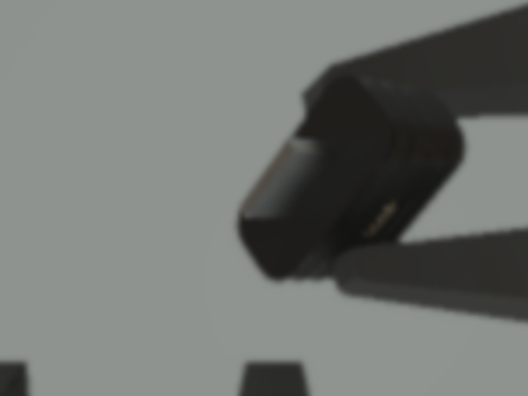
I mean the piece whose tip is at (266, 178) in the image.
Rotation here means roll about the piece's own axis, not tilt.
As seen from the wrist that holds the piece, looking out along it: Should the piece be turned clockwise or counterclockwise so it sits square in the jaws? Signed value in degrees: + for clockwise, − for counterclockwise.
-30
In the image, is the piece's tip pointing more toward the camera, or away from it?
Toward
